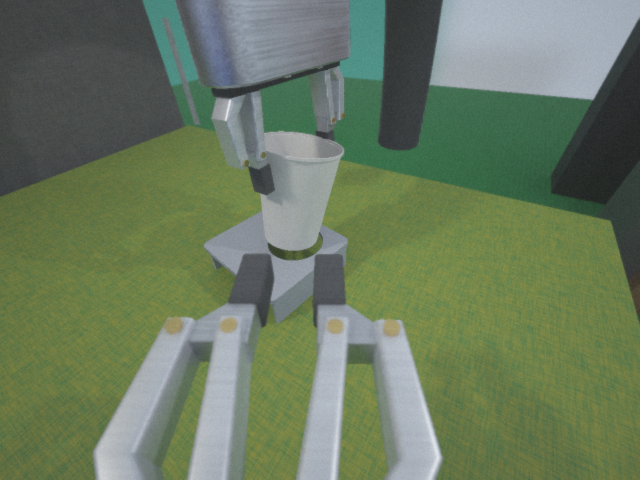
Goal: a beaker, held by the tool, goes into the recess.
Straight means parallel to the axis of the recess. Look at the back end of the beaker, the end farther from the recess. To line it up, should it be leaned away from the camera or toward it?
Toward it
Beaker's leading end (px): x=291, y=235
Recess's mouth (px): x=295, y=241
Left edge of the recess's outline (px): x=267, y=244
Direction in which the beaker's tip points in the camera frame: [-0.13, 0.83, 0.55]
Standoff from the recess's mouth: 7.1 mm
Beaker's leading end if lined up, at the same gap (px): x=294, y=235
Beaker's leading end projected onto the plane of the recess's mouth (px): x=292, y=240
